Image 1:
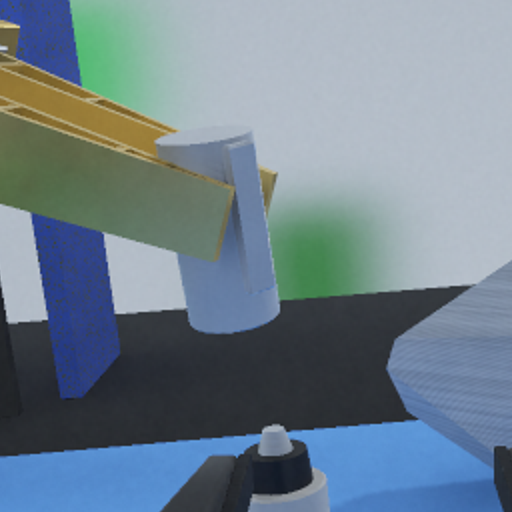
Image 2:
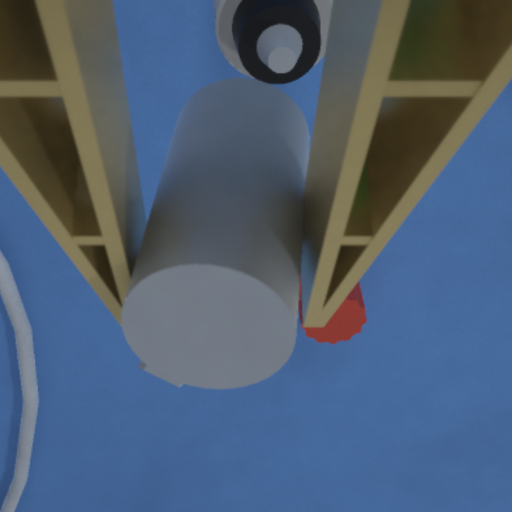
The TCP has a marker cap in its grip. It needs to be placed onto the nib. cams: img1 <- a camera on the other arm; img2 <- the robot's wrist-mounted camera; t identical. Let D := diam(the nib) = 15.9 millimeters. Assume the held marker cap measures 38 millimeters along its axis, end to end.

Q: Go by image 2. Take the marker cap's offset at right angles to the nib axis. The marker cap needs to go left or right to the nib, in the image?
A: Right

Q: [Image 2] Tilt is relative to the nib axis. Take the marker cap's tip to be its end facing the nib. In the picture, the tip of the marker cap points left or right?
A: right

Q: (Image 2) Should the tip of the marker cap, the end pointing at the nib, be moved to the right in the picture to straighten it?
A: No

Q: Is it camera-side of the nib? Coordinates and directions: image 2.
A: Yes.

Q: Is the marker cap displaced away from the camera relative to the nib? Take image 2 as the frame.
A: No

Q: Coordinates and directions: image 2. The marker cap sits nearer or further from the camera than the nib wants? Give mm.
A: Nearer, 4 mm.
